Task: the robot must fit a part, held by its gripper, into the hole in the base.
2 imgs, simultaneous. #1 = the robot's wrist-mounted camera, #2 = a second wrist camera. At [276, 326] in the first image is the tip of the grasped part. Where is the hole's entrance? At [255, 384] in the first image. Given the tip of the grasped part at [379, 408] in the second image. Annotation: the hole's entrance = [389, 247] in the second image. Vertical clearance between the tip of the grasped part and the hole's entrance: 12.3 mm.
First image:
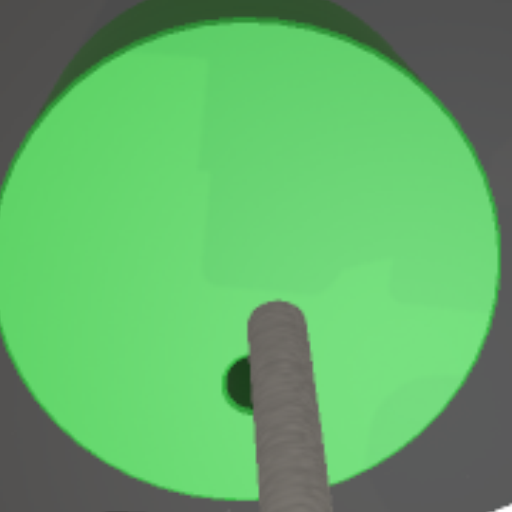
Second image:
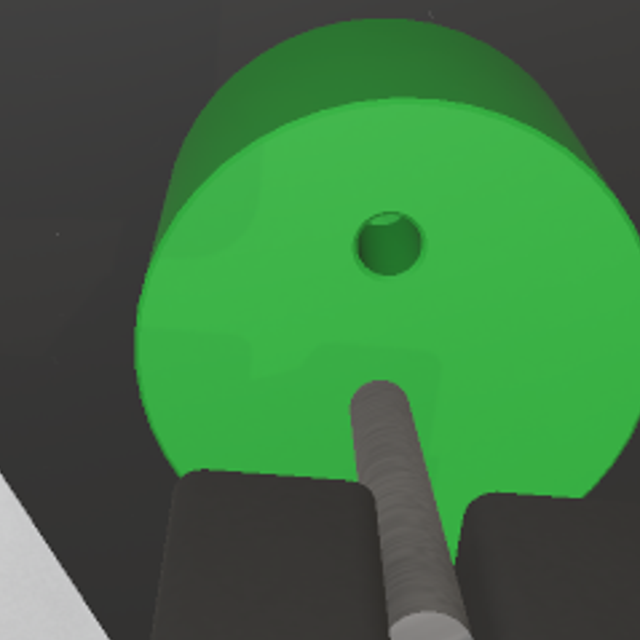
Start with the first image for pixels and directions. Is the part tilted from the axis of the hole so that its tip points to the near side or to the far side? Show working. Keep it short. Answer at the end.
If it were straight, the part would be seen about 22° from end-on
It's seen about 33° from end-on
Its rear end leans 33 - 22 = 11° to the far side, so its tip points to the near side
Final answer: Near side

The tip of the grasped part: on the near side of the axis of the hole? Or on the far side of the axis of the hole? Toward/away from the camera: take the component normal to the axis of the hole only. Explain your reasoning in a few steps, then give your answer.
The first image: tip at [276, 326], hole at [255, 384]
The second image: tip at [379, 408], hole at [389, 247]
Let g be the gap along the axis, d the offset away from the first image's camera, and s the offset to the right in the first image
s ≈ 2.9 mm
In the first image it looks -5.4 mm out along the axis: 0.41 g + 0.91 d - 0.02 s = -5.4
In the second image it looks 14.9 mm out along the axis: 0.36 g - 0.93 d - 0.07 s = 14.9
Solving: g = 12.4 mm, d = -11.4 mm
Final answer: Near side

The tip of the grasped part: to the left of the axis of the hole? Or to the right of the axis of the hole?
Right

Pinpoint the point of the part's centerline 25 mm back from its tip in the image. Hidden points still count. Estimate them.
[294, 492]

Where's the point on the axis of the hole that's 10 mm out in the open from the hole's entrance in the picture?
[259, 424]

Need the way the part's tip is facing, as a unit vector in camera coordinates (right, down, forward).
[-0.01, -0.64, 0.77]

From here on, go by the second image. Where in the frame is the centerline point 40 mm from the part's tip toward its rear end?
[411, 577]

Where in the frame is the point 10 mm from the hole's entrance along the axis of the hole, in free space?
[396, 285]

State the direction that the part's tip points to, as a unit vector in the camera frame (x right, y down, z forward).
[0.01, -0.31, 0.95]

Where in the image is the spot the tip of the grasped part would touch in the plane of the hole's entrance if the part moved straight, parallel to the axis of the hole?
[372, 354]

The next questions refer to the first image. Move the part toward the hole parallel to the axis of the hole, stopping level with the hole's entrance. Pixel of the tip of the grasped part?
[270, 283]
